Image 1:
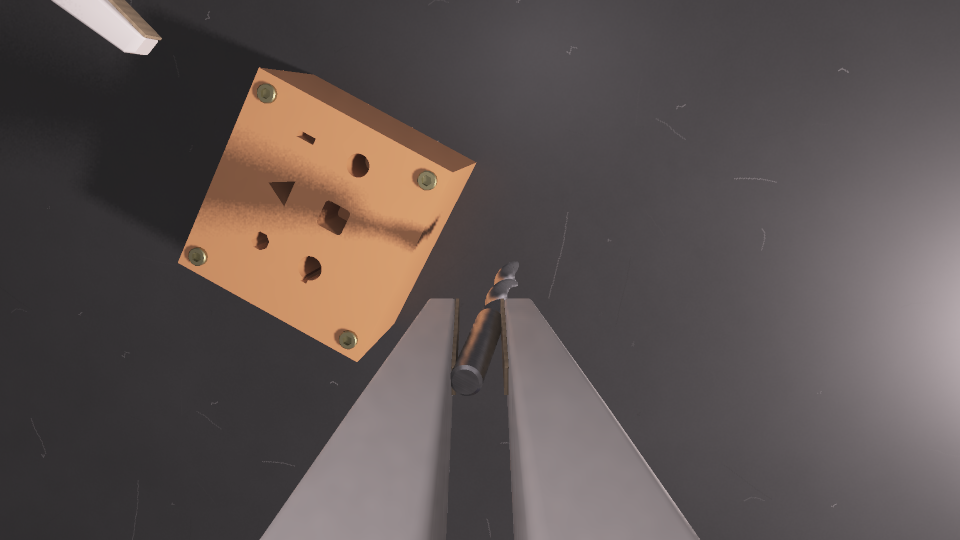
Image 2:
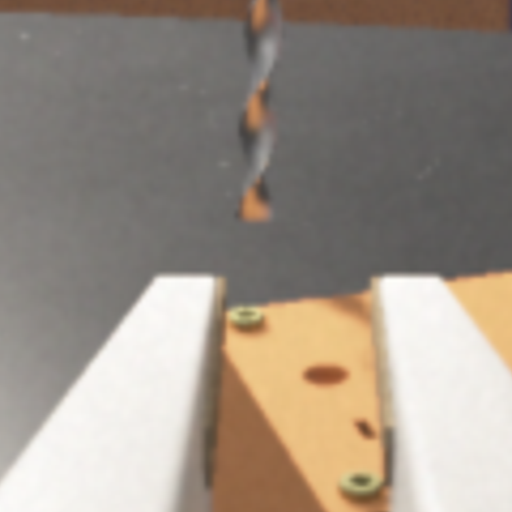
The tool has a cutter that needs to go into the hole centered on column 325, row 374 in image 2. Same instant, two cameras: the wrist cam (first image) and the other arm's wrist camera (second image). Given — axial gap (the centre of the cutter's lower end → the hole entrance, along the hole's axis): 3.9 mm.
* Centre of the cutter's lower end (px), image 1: (511, 270)
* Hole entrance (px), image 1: (357, 165)
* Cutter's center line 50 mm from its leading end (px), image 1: (485, 333)
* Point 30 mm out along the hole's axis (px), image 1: (322, 173)
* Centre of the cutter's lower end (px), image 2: (254, 217)
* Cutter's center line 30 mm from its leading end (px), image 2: (262, 47)
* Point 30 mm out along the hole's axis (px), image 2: (324, 179)
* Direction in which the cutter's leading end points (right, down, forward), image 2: [-0.06, 0.95, 0.30]
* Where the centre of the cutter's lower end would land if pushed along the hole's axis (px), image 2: (254, 238)
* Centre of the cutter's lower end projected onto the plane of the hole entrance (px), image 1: (512, 267)

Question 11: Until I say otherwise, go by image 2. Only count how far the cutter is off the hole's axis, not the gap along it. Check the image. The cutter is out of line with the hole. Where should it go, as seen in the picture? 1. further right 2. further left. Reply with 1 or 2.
1

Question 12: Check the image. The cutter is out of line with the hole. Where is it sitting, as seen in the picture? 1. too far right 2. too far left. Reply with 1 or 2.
2

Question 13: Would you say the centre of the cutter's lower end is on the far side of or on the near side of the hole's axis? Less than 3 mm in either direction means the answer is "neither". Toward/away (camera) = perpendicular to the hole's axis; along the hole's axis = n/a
Far side

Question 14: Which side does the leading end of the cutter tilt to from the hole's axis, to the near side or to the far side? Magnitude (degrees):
Near side, 3 degrees

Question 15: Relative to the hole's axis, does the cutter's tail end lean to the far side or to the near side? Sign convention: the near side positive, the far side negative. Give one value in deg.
-3

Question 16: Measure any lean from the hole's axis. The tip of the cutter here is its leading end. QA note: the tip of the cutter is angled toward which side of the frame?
Left

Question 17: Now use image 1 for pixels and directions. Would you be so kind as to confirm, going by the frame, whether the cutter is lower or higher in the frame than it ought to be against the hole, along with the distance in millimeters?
Lower, 29.3 mm

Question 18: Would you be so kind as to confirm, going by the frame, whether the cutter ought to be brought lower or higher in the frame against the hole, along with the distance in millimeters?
Higher, 29.3 mm

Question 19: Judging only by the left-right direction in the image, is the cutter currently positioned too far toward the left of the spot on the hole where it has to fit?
No

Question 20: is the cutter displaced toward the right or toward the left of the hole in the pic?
toward the right
